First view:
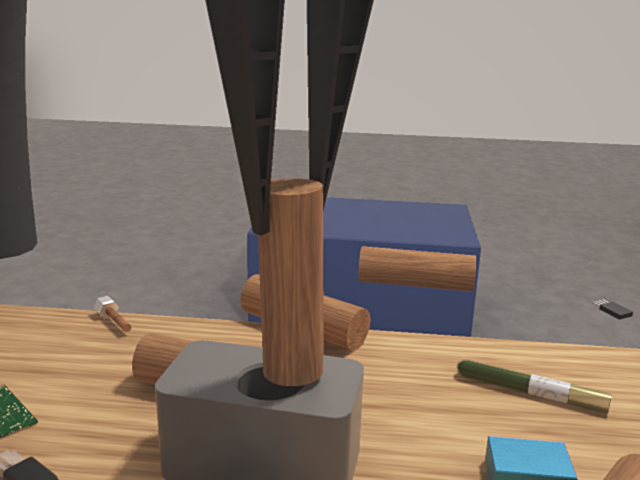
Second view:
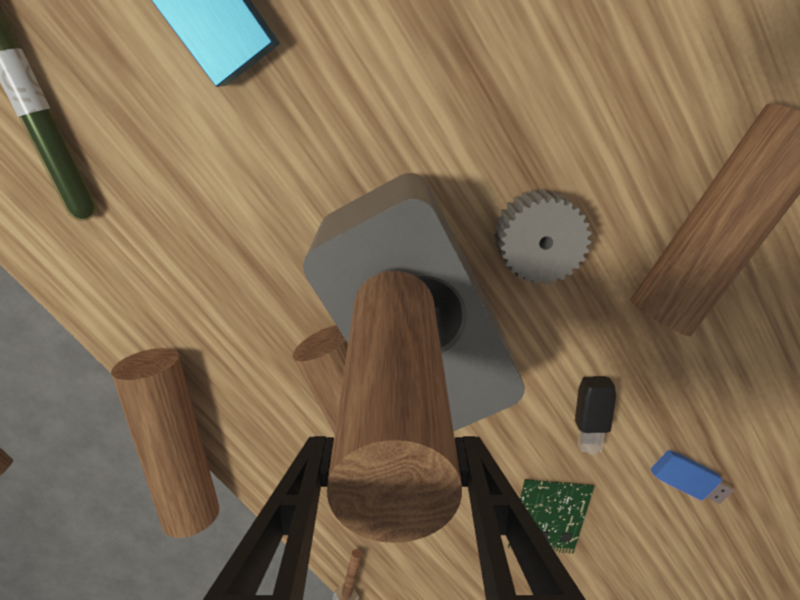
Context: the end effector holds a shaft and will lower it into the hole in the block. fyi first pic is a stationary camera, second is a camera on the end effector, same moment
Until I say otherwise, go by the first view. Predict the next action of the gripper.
Shift the shaft 12.1 mm to the left and 3.9 mm toward the viewer. Then slide it straight in.
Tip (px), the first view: [293, 370]
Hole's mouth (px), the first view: [270, 380]
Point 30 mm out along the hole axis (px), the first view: [270, 328]
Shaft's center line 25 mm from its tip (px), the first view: [292, 327]
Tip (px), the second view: [394, 307]
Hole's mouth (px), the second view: [421, 318]
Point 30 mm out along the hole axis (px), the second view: [425, 353]
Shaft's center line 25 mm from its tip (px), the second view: [394, 338]
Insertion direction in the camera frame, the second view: [0.00, -0.39, 0.92]
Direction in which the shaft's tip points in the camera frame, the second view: [0.00, -0.43, 0.90]
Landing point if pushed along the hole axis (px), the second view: [394, 304]
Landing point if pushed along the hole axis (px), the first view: [293, 376]
